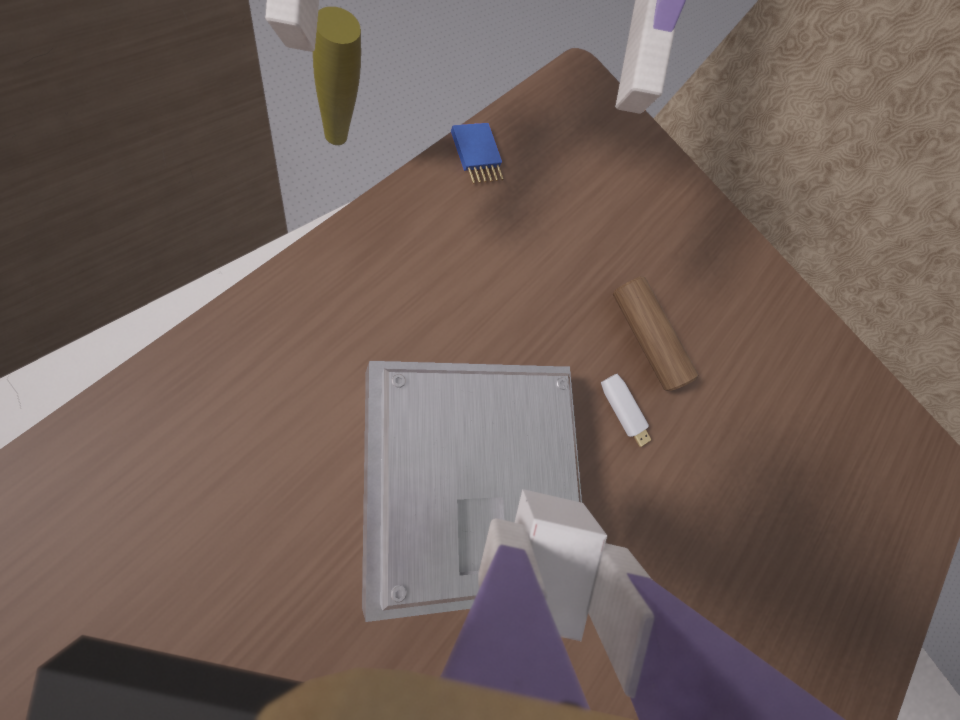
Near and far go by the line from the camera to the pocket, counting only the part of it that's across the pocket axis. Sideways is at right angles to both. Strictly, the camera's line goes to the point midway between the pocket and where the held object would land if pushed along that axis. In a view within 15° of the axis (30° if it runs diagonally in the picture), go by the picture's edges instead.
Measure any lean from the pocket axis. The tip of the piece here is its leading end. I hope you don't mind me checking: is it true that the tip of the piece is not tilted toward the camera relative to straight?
Yes
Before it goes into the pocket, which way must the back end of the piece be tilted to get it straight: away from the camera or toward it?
The back end must be tilted 10° away from the camera.
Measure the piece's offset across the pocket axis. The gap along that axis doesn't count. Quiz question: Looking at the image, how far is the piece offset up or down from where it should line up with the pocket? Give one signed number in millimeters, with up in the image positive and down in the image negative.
+4.4 mm
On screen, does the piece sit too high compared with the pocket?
Yes
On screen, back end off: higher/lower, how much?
Lower, 20°
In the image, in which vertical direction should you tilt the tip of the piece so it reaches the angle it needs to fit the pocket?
Down
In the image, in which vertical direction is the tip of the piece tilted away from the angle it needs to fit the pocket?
Up
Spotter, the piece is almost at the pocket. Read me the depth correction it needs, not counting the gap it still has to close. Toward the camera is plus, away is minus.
+2.0 mm
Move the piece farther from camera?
No
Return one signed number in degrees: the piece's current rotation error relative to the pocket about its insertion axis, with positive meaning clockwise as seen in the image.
13
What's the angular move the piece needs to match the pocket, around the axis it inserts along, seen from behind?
13 degrees counterclockwise
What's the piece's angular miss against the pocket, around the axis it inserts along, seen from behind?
13 degrees clockwise
